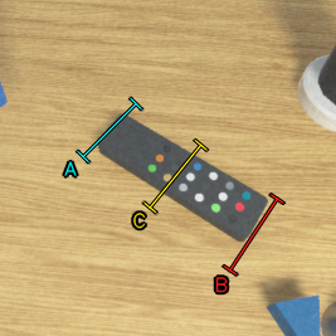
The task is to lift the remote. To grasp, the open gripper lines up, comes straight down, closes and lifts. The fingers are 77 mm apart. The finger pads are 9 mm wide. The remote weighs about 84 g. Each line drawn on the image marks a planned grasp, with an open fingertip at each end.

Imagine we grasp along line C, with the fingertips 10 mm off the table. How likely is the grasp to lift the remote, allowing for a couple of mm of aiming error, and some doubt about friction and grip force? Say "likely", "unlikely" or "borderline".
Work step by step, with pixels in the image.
Open fingertips: (150, 207) and (200, 145)
Way in: clear.
The fingers overlap it by 7 mm from their tips.
Width at the pads: 41 mm
Once gripped, the pads press on it head-on.
Weight: about 84 g
Center of mass: (178, 173), 1 mm horizontally from the middle of where it's gripped
The pads can hold that.
Answer: likely
